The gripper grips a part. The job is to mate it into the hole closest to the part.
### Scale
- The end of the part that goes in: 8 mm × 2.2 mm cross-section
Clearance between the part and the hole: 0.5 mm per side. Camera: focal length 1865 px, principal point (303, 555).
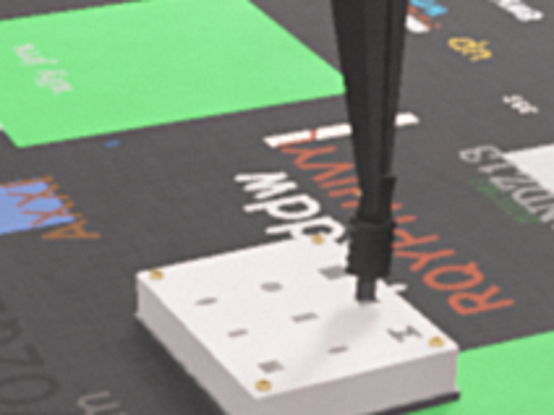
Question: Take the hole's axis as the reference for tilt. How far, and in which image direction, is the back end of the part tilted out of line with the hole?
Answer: 4° to the right
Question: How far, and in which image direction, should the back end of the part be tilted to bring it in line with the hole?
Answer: 4° to the left
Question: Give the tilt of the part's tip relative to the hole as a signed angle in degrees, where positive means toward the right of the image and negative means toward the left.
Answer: -4°
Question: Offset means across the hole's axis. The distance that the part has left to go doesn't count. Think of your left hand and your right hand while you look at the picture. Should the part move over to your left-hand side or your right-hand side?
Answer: It should move over to the right-hand side.
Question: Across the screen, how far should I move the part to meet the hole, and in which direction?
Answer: 2 mm to the right
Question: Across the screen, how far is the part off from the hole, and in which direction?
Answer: 2 mm to the left
